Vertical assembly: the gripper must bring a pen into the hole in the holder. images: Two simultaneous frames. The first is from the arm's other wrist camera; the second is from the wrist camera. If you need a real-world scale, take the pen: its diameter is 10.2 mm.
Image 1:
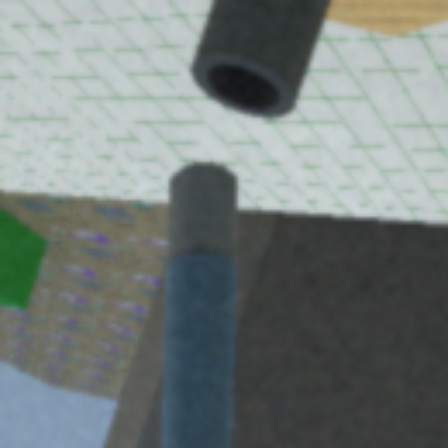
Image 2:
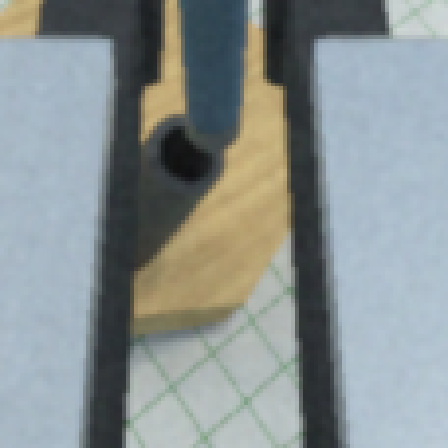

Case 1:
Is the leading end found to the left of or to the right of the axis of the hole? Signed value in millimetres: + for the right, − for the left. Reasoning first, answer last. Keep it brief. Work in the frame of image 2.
Leading end at [213, 126], hole at [186, 153]
Gap along the axis ≈ 13.1 mm
Pushed straight in, it lands at [193, 153]
Its miss has a component of 6.4 px to the right
Scale that way ≈ 5.03 px/mm
Offset = 6.4 / 5.03 = 1.3 mm
So: +1.3
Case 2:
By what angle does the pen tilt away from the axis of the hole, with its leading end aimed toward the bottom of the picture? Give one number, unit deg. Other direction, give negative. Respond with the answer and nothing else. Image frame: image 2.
-8
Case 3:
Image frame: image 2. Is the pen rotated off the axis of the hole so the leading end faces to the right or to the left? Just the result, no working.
right
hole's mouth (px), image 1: [242, 87]
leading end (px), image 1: [203, 176]
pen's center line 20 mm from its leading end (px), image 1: [199, 314]
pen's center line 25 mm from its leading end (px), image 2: [213, 81]
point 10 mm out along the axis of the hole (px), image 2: [202, 132]
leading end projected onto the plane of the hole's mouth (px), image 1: [234, 84]
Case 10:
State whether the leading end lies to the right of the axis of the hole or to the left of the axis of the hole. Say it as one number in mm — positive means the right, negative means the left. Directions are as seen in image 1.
-1.3
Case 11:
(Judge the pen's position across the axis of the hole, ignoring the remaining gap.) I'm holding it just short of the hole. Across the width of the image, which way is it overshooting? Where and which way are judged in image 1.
To the left.
